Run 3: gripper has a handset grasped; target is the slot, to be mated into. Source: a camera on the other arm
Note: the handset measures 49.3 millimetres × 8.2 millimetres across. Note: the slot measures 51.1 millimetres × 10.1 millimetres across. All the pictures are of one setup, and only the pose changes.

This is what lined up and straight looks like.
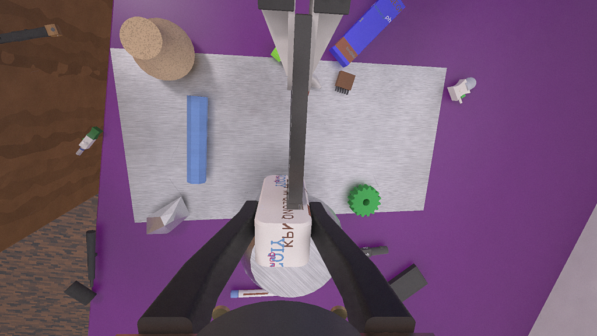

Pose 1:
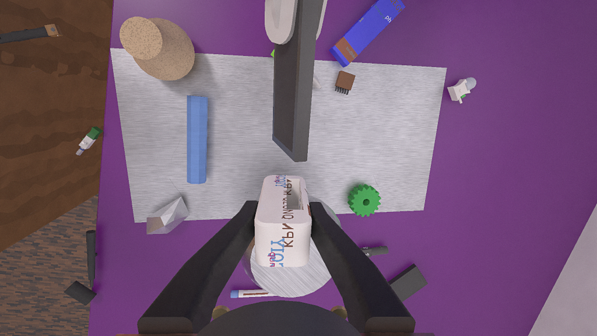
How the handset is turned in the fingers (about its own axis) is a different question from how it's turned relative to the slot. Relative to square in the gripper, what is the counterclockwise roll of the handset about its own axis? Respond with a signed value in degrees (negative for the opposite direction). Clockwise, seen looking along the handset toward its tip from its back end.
-24
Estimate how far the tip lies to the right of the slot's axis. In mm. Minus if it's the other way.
-5.4
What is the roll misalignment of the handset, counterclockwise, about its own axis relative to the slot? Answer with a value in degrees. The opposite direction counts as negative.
18
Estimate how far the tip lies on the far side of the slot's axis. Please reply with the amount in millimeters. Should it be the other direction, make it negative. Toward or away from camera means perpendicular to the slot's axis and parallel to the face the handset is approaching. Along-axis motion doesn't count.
6.5
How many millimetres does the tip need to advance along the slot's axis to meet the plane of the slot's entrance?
28.1 mm

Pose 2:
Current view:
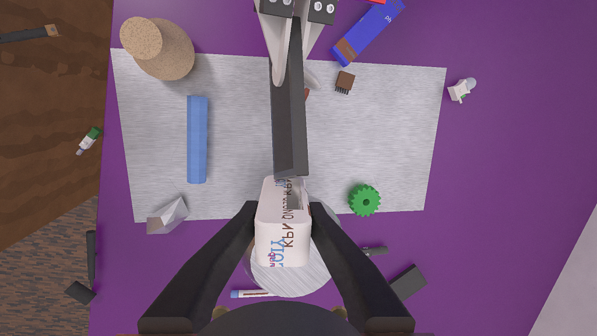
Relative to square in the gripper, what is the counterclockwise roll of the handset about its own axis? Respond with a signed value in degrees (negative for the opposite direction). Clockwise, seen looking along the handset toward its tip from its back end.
0
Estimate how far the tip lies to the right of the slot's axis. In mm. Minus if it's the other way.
-3.6
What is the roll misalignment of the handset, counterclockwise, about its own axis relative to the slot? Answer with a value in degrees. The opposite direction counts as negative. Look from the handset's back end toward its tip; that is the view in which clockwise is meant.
19
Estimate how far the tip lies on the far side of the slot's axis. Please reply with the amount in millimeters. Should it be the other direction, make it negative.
0.9
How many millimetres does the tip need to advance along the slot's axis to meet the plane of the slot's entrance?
9.9 mm

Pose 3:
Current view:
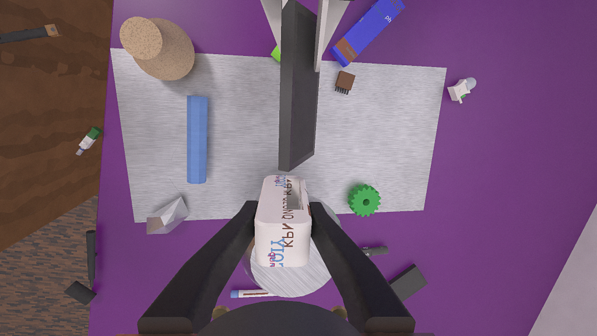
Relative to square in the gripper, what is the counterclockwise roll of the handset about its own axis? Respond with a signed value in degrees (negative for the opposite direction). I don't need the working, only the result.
-25
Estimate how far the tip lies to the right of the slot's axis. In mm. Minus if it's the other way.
1.9
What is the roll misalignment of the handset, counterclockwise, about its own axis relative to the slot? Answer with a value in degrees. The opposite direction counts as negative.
-25
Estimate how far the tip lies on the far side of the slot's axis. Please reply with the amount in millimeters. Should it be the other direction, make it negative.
22.6
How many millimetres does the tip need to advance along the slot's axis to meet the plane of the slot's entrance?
14.7 mm

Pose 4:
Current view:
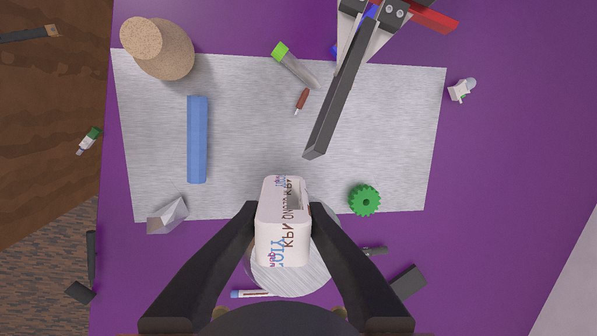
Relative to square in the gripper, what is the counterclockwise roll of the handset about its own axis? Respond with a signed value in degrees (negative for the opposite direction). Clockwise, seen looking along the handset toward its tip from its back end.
4
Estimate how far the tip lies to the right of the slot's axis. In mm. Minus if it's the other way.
11.1
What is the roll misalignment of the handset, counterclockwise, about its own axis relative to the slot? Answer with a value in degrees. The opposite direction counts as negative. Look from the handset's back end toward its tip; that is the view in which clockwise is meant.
1
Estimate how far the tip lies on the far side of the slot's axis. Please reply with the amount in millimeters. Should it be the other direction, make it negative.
19.5
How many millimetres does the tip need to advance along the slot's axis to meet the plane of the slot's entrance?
20.8 mm

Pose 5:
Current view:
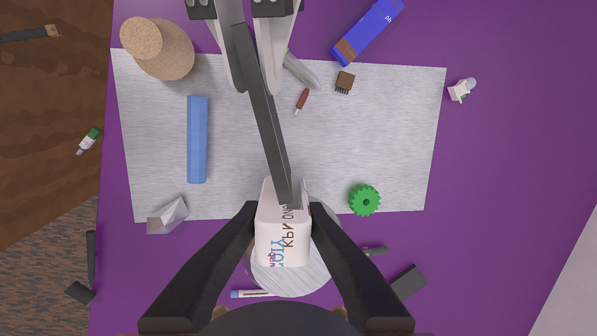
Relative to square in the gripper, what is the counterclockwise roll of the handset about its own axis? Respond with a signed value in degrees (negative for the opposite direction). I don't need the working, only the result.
22
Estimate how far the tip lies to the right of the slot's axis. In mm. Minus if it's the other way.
-5.2
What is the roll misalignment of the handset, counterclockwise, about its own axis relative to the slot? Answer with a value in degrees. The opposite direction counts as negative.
-1
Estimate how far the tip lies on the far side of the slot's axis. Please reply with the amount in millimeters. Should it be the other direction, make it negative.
3.5
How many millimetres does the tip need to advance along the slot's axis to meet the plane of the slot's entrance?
1.5 mm

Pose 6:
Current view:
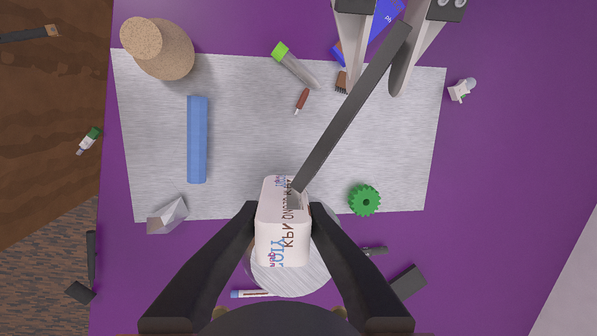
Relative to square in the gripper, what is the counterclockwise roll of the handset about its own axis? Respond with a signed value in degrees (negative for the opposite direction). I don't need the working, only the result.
-18
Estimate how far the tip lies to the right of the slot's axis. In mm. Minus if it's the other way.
6.0
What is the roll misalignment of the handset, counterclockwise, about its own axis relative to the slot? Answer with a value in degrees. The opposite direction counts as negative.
-18
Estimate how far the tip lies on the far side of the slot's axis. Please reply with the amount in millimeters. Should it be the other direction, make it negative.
-3.7
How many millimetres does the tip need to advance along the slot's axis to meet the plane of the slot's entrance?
10.3 mm
